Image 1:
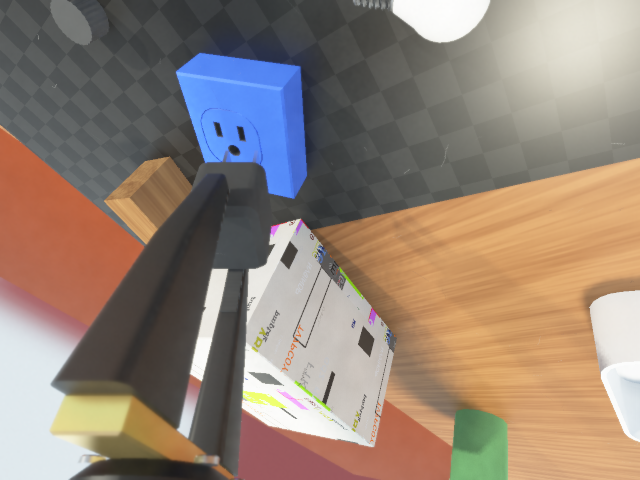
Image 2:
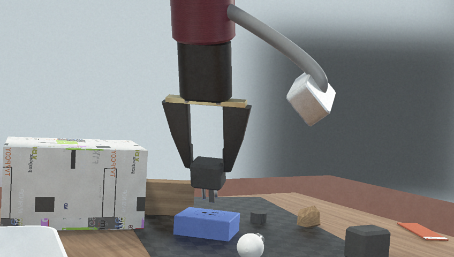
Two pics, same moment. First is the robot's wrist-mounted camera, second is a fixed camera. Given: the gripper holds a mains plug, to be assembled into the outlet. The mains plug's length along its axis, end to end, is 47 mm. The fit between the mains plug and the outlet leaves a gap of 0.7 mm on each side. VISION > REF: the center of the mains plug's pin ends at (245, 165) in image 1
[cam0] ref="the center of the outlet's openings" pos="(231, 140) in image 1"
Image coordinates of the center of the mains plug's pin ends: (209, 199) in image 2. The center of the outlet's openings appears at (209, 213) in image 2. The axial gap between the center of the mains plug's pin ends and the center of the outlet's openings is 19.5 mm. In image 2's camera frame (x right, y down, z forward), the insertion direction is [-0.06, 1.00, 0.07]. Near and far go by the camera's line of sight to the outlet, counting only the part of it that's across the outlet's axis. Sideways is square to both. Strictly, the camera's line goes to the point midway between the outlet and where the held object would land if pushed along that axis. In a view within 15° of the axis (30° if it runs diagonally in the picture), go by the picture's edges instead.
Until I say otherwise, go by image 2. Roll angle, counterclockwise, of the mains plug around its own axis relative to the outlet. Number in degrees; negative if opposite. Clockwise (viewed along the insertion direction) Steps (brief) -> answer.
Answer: Across its tip, its midline runs from (202, 198) to (216, 200)
Matched to the outlet, that would run from (201, 198) to (216, 200)
So it's rolled about 1° clockwise
Answer: -1
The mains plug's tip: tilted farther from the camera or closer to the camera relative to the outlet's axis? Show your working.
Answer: If it were straight, the mains plug would be seen about 79° from end-on
It's seen about 62° from end-on
Its tail end leans 79 - 62 = 17° closer to the camera, so its tip points farther from the camera
Answer: Farther
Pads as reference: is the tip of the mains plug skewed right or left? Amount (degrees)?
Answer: 0°
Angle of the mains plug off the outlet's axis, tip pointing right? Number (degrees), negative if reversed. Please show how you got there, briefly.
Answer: Tip at (209, 199)
30 mm back along its center line: (208, 175)
If it were straight, that would be at (210, 172)
The difference has a component of 2.2 px left
At about 0.9 px/mm, that's 2.2 / 0.9 = 2.4 mm
Its tail end leans asin(2.4 / 30) = 5° that way, so its tip points right
Answer: +5
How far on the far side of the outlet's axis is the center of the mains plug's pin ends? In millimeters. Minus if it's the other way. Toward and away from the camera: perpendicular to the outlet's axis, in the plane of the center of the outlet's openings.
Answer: -17.8
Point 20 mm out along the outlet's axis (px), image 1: (212, 164)
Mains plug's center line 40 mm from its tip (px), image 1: (230, 231)
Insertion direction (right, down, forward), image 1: [0.31, -0.72, 0.61]
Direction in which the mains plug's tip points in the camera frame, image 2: [0.02, 0.93, 0.37]
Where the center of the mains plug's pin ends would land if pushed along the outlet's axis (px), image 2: (207, 216)
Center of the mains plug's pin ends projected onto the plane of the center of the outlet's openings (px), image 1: (262, 141)
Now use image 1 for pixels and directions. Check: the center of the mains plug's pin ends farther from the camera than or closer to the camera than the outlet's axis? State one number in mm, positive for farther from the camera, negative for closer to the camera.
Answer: -13.6
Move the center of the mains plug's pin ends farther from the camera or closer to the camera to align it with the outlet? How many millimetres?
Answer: Farther, 13.6 mm
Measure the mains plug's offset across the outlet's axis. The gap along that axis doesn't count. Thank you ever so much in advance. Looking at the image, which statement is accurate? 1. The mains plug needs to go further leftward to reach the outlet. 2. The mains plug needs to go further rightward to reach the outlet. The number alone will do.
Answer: 1
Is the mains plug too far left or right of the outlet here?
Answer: right
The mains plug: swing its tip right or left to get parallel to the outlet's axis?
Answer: Right
